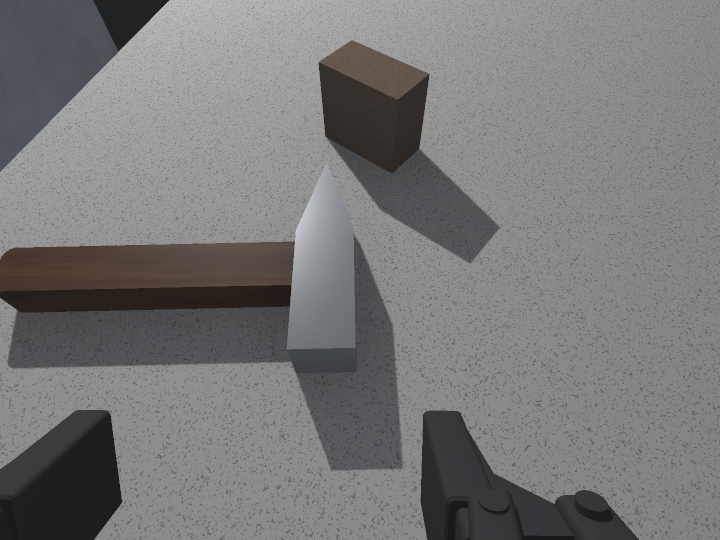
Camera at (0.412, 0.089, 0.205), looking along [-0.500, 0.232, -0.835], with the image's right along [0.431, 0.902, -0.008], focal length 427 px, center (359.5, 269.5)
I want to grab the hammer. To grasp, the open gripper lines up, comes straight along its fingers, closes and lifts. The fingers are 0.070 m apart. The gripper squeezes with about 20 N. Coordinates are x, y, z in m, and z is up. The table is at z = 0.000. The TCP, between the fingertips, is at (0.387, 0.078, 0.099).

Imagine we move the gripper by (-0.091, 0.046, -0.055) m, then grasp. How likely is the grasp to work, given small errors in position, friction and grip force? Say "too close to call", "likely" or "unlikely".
unlikely

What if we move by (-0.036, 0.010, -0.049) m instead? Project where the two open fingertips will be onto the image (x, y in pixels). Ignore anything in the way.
(194, 374) and (381, 374)

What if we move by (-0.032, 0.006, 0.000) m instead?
(123, 331) and (380, 331)
